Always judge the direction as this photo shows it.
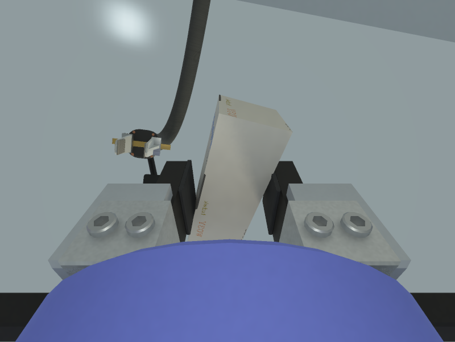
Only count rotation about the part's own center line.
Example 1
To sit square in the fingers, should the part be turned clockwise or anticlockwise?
Anticlockwise

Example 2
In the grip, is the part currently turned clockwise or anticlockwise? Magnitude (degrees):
15° clockwise
